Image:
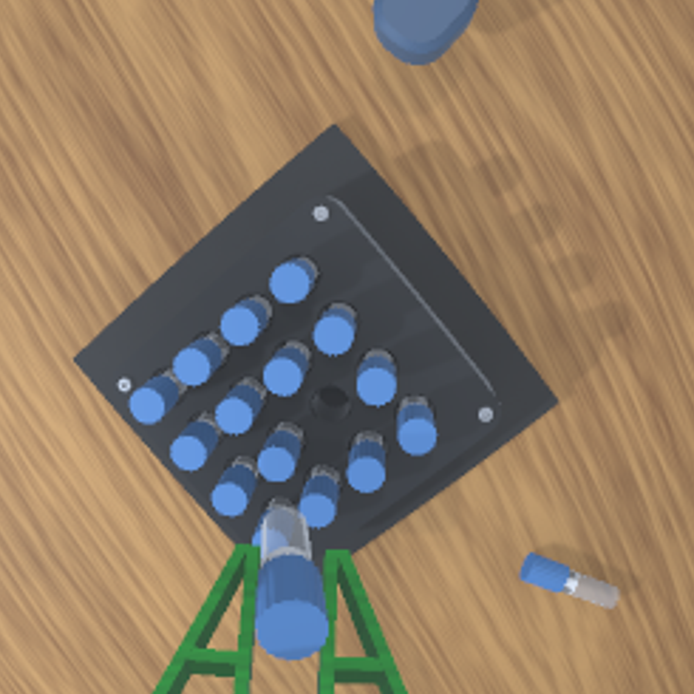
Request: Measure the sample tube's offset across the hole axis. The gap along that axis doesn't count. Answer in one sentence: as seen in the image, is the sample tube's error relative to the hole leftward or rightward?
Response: Its error is leftward.
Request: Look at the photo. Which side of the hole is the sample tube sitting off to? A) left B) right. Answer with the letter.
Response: A
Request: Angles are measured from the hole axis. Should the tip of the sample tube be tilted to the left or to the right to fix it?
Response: The tip should be tilted to the right.
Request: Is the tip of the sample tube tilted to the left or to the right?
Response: The tip is tilted to the left.
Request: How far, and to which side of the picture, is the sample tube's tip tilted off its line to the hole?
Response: 9° to the left
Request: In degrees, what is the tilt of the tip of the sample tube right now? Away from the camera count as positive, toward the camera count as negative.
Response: +4°
